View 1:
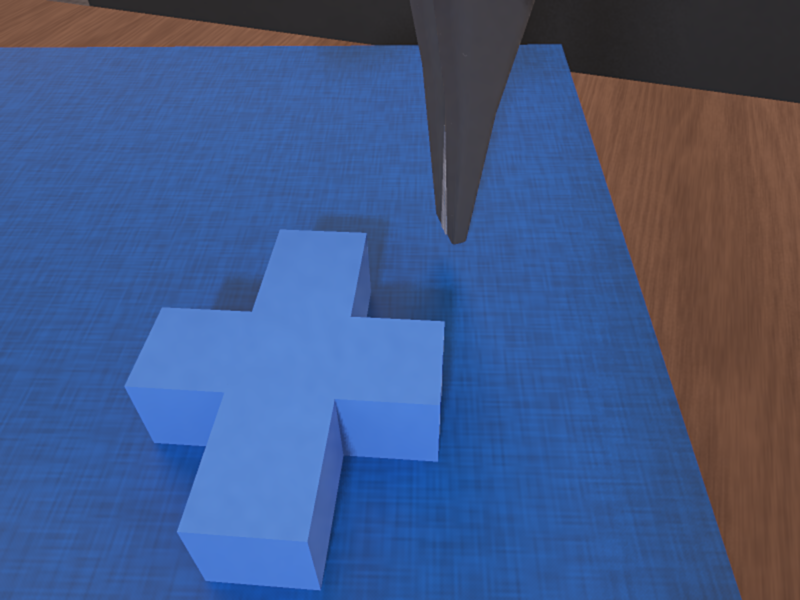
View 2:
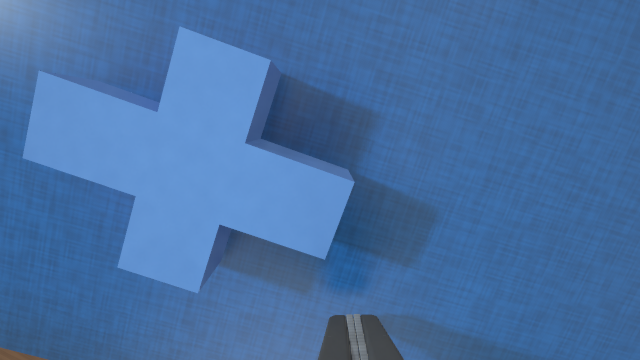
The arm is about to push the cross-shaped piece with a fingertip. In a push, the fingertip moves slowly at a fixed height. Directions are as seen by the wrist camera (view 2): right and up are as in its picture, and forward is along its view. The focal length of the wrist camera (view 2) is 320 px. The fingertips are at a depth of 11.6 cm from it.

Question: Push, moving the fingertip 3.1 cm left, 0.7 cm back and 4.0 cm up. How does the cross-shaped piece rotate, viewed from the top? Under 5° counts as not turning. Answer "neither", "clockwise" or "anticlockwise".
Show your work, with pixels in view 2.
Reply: The push goes from (352, 319) to (264, 210).
In view 2, it goes mostly up.
The center of mass is at (204, 164).
The push's line passes right of the center of mass.
Pushing up, right of the center of mass, turns it counterclockwise.
Answer: anticlockwise

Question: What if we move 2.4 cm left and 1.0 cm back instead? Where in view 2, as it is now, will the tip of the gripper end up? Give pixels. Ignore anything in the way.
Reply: (282, 332)
